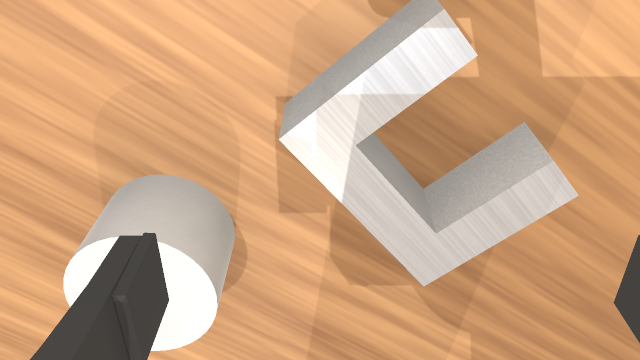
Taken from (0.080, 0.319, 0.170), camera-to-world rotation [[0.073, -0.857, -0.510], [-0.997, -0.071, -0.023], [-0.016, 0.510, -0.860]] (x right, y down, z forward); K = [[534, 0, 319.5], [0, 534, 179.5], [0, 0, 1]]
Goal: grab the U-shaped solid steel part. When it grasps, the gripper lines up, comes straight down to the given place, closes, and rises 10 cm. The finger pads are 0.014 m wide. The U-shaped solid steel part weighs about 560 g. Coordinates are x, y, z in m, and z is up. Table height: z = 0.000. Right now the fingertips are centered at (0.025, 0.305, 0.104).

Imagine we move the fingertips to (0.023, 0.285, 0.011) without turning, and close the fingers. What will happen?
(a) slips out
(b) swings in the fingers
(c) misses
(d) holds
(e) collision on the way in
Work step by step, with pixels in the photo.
Open fingertips: (305, 85) and (541, 85)
Their height above the table: 0.011 m
Way in: a finger hits the U-shaped solid steel part at (298, 127).
Answer: e

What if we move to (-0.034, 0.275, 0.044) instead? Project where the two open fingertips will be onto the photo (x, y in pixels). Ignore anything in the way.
(323, 296) and (557, 297)

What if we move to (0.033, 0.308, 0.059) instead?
(198, 107) and (524, 107)

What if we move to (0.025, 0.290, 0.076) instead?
(271, 182) and (629, 183)

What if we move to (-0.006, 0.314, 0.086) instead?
(150, 321) and (487, 323)
